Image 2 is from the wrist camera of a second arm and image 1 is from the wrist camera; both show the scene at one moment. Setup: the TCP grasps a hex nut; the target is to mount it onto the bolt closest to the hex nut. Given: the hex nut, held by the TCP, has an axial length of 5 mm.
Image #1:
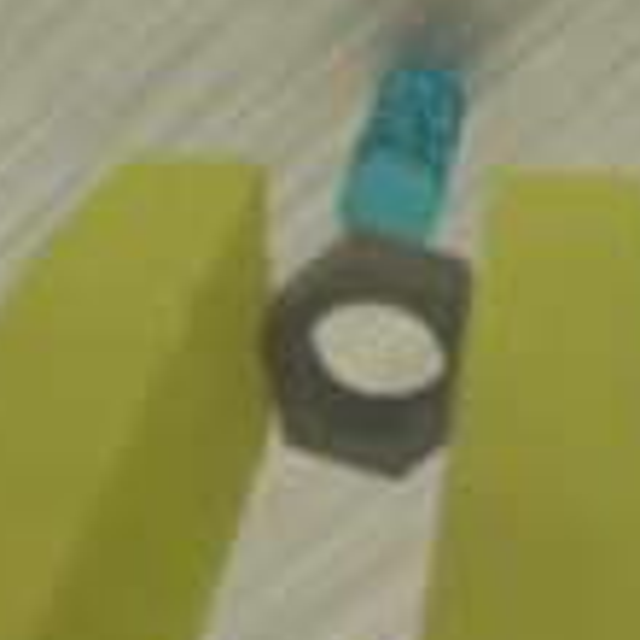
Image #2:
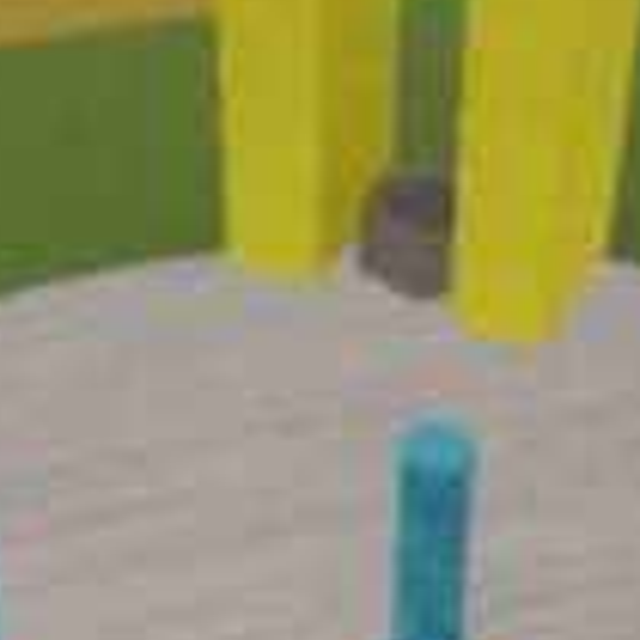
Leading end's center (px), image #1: (382, 329)
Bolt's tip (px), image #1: (389, 209)
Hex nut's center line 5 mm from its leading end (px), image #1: (371, 372)
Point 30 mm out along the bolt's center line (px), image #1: (318, 446)
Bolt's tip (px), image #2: (437, 444)
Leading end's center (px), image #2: (428, 260)
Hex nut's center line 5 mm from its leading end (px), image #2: (431, 205)
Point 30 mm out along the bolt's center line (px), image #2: (453, 121)
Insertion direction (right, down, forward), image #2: [-0.07, 0.84, 0.53]
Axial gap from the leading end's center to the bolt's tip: 17.2 mm
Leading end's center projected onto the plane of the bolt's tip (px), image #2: (420, 439)
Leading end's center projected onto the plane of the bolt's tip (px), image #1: (414, 210)
